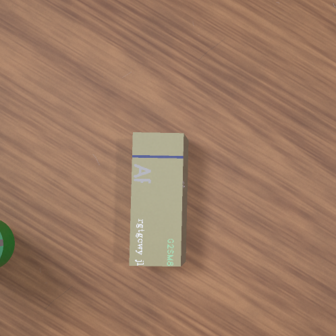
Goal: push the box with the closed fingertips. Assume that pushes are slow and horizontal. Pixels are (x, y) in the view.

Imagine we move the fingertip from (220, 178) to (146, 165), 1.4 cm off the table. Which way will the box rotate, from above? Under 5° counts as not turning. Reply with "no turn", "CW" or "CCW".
CCW
